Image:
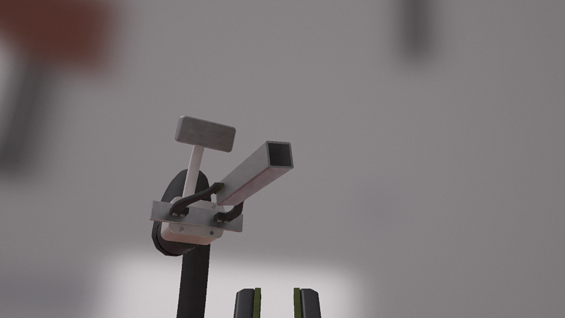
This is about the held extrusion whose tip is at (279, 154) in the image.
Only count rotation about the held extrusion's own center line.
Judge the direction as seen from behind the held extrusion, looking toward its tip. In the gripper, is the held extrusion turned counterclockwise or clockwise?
Clockwise
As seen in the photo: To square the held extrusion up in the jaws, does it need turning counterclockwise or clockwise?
Clockwise
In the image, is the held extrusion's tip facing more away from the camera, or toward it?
Toward
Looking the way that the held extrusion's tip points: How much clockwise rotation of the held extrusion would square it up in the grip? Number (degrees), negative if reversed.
-9
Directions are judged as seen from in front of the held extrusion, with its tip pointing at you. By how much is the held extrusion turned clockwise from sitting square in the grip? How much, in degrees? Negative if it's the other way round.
-9
